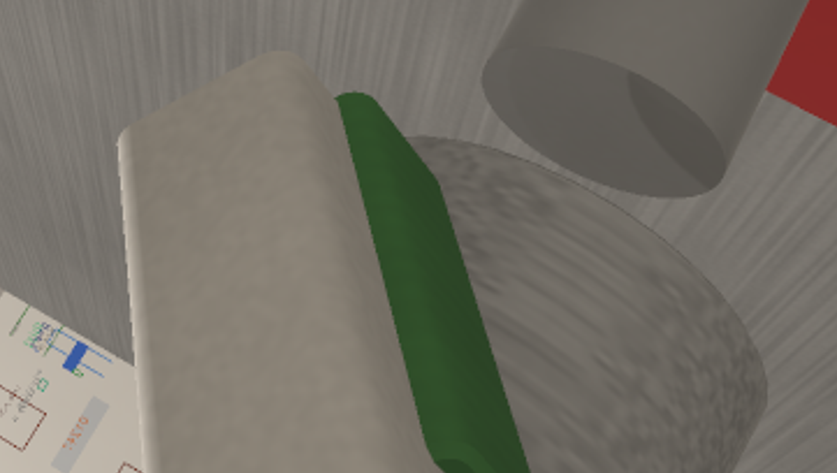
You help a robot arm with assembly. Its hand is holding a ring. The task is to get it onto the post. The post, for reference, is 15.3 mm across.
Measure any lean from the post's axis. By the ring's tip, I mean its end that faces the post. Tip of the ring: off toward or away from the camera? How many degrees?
Away, 6°

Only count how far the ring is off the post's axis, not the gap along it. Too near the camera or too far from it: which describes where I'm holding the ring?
Too far from it.

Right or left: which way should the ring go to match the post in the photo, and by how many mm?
Left, 1.3 mm

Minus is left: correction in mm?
-1.3 mm

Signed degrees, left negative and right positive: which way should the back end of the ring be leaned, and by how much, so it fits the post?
+4°

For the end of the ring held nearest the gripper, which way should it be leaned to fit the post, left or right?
right

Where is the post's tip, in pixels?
[598, 124]

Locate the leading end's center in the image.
[535, 293]

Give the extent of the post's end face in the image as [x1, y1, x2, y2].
[482, 46, 725, 198]

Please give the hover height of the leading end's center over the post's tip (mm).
10.6 mm

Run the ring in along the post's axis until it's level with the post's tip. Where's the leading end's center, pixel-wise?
[606, 155]
